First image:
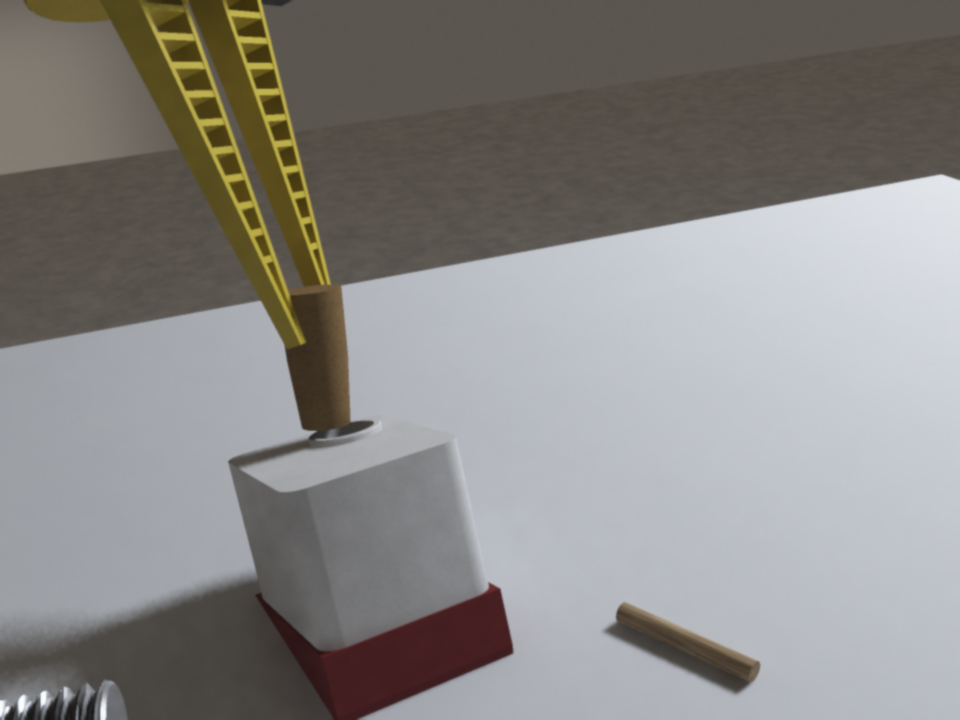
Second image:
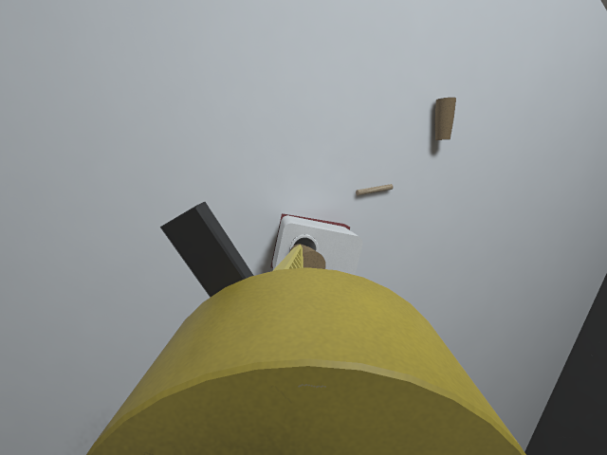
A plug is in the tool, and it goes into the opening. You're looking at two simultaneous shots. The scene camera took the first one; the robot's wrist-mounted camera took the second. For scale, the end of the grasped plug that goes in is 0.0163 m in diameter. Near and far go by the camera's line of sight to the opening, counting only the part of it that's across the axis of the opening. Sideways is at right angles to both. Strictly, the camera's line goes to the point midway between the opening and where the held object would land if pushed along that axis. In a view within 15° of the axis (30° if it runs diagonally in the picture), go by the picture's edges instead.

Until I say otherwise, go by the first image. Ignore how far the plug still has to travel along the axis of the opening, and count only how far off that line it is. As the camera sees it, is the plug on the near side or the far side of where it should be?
the far side
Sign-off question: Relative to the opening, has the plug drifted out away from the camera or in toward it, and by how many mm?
Out away from the camera, 2.5 mm
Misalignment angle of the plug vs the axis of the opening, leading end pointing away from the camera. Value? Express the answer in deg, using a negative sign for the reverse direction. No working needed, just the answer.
2.8
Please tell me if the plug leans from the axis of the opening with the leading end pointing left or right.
Left
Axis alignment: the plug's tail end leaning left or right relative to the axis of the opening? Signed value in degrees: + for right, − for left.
5.9
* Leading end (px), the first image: (326, 424)
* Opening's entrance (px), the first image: (344, 429)
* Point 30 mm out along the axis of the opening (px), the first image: (318, 321)
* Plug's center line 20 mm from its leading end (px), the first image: (316, 351)
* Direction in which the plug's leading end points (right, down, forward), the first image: [0.10, 0.98, 0.20]
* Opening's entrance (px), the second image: (304, 249)
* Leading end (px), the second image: (298, 253)
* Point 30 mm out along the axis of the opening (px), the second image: (310, 261)
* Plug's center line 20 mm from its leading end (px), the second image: (305, 259)
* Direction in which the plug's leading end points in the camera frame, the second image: [-0.22, -0.10, 0.97]
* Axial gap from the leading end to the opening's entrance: 2.0 mm
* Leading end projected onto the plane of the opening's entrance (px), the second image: (298, 252)
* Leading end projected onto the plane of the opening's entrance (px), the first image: (328, 431)
